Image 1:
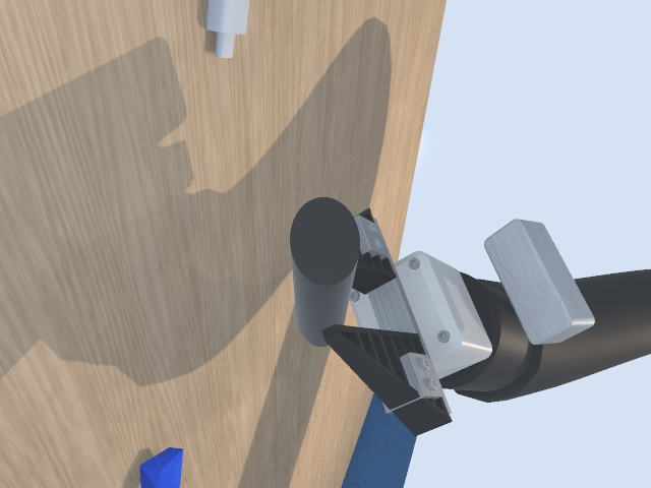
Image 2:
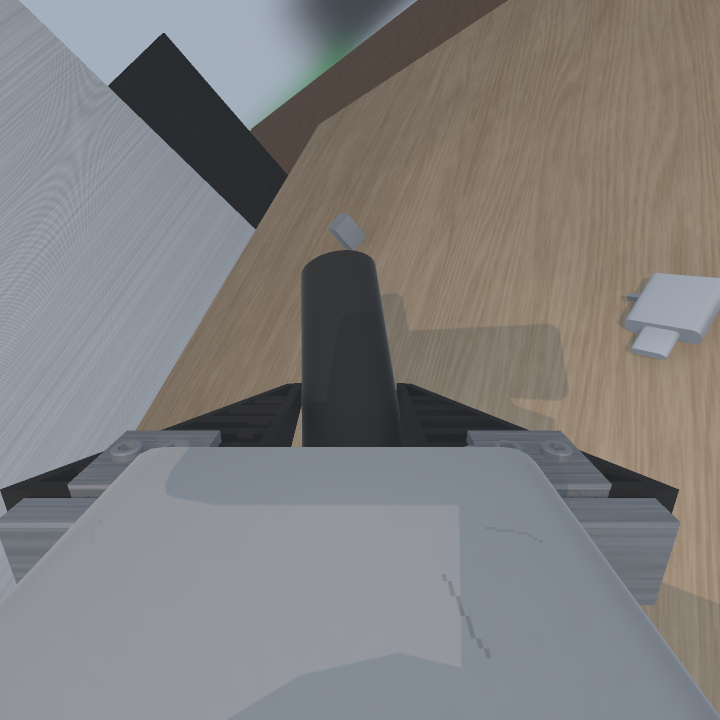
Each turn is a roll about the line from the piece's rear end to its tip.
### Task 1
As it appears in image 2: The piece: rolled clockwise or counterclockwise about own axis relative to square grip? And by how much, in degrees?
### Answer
Counterclockwise, 13 deg
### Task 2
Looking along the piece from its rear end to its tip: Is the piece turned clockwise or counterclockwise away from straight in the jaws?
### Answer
Counterclockwise
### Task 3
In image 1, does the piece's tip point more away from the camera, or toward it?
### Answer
Toward
